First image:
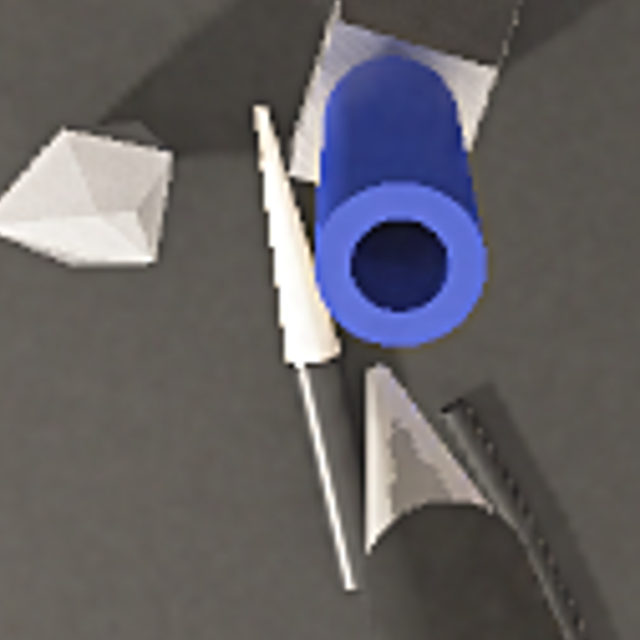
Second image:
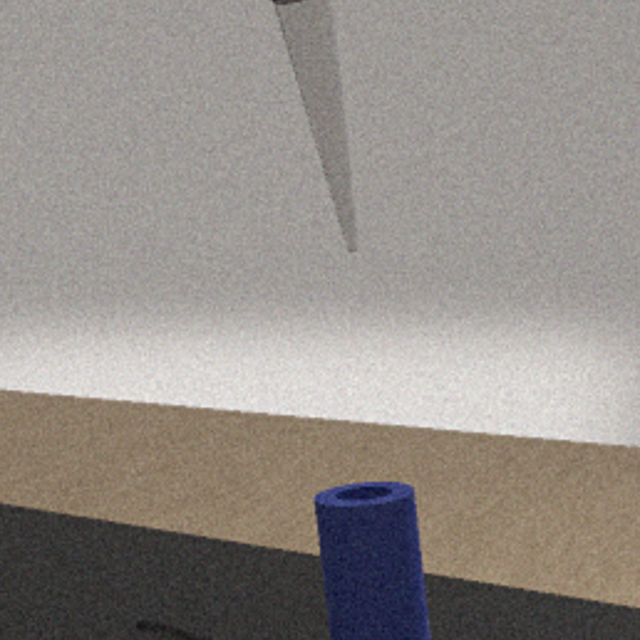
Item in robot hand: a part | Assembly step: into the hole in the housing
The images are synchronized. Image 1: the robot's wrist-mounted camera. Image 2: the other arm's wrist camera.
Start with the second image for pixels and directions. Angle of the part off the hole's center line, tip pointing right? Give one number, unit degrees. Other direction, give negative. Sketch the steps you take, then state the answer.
Tip at (353, 250)
30 mm back along its center line: (321, 87)
If it were straight, that would be at (335, 86)
The difference has a component of 13.9 px left
At about 5.66 px/mm, that's 13.9 / 5.66 = 2.5 mm
Its rear end leans asin(2.5 / 30) = 5° that way, so its tip points right
So: +5
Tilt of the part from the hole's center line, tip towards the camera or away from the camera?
away
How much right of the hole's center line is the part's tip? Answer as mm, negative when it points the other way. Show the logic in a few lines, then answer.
Tip at (353, 250), hole at (363, 493)
Gap along the axis ≈ 47.3 mm
Pushed straight in, it lands at (381, 496)
Its miss has a component of 17.5 px right
Scale that way ≈ 5.26 px/mm
Offset = 17.5 / 5.26 = 3.3 mm
So: +3.3
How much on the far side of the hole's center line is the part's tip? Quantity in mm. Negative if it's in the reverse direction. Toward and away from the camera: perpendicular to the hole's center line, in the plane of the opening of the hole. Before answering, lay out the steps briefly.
The second image: tip at (353, 250), hole at (363, 493)
The first image: tip at (379, 377), hole at (399, 265)
Let g be the gap along the axis, d the offset away from the second image's camera, and s the offset to the right in the second image
s ≈ 3.3 mm
In the second image it looks 45.1 mm out along the axis: 0.97 g + 0.23 d = 45.1
In the first image it looks 10.1 mm out along the axis: 0.31 g + 0.93 d - 0.19 s = 10.1
Solving: g = 47.5 mm, d = -4.3 mm
So: -4.3
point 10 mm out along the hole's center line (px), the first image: (401, 293)
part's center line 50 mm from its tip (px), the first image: (452, 595)
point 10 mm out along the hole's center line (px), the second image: (357, 443)
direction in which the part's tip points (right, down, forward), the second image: [0.23, 0.95, 0.19]
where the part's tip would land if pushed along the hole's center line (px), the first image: (375, 227)
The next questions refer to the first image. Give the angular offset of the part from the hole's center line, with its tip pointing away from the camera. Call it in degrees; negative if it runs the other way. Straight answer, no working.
+3
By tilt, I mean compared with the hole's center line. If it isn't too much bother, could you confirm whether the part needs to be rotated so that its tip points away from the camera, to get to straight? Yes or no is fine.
No
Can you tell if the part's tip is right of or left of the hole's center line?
left
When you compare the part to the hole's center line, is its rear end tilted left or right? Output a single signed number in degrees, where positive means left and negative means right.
-5
